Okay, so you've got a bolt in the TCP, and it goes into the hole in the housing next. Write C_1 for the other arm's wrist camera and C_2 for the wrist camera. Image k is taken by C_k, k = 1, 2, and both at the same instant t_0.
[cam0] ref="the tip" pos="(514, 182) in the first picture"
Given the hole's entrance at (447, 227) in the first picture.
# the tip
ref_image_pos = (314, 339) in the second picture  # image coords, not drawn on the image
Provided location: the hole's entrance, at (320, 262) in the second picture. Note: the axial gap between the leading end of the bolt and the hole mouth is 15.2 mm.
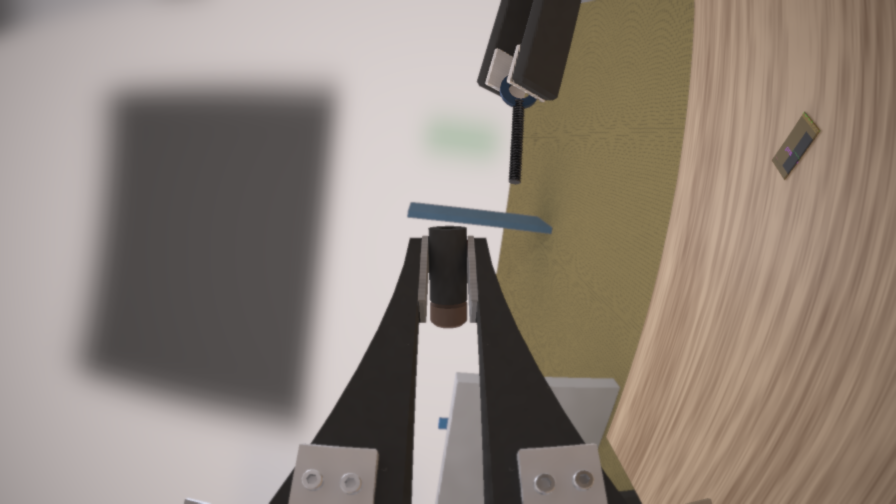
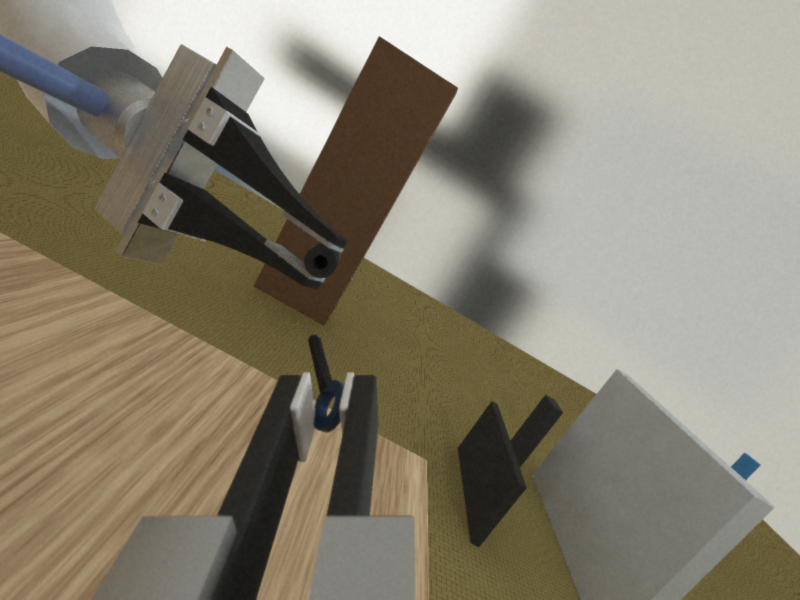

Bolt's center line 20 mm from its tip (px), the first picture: (517, 134)
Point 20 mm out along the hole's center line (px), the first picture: (447, 169)
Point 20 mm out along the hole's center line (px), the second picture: (315, 268)
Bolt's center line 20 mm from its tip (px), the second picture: (321, 368)
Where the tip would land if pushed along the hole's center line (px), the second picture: (318, 329)
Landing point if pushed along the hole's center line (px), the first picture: (514, 223)
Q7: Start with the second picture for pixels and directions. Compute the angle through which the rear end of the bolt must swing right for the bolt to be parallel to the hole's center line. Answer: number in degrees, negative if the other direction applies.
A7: -12
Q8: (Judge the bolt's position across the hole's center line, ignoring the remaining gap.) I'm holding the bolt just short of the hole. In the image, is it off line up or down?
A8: down
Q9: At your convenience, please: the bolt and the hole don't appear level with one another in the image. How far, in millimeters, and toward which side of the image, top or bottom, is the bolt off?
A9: Toward the bottom, 29 mm
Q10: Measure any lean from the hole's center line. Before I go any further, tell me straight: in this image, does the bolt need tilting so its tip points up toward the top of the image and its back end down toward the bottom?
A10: No
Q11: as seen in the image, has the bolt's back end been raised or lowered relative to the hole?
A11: it's been lowered.
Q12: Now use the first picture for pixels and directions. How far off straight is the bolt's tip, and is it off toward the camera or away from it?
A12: 20°, toward the camera
